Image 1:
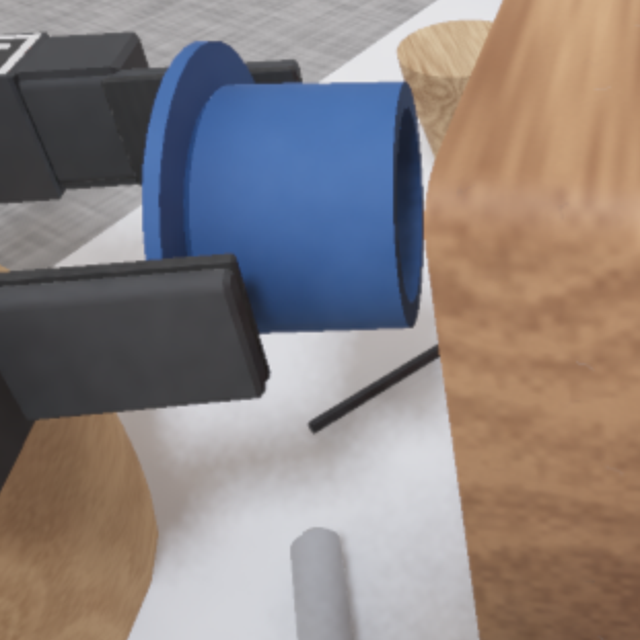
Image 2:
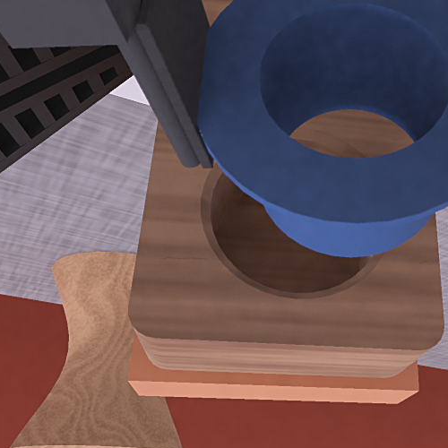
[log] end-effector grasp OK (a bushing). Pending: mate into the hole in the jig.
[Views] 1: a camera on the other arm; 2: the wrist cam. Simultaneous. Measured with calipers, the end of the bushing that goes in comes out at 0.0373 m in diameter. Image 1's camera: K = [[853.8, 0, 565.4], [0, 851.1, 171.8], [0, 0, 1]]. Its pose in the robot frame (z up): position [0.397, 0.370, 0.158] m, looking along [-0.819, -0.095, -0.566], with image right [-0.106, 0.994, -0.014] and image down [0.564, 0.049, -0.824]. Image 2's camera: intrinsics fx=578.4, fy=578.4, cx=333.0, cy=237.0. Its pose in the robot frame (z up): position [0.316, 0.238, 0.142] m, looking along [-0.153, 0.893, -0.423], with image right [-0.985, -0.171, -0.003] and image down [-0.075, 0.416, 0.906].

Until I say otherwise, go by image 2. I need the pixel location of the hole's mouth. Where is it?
(299, 207)
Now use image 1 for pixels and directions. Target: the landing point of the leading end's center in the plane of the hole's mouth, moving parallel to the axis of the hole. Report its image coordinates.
(509, 209)
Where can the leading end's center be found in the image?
(410, 204)
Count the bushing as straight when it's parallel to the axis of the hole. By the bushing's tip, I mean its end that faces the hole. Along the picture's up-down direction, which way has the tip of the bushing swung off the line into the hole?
Upward
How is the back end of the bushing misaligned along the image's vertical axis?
Tilted down
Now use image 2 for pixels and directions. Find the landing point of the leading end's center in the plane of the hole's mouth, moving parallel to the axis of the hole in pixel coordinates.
(336, 205)
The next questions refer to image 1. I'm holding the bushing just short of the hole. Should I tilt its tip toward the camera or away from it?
Toward the camera.
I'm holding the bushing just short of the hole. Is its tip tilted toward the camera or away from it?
Away from the camera.
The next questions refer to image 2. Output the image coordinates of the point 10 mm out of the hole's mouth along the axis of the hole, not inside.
(305, 184)
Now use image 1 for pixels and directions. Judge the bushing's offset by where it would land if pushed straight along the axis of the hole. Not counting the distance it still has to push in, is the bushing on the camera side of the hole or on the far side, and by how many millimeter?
On the far side, 7.2 mm.
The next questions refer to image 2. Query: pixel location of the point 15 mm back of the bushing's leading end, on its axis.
(352, 127)
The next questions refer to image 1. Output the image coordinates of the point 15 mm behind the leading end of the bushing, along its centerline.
(310, 207)
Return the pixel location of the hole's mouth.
(499, 238)
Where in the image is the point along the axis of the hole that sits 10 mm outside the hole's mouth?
(430, 234)
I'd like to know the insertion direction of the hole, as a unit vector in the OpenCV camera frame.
[0.99, 0.05, -0.10]
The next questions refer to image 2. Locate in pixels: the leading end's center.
(350, 170)
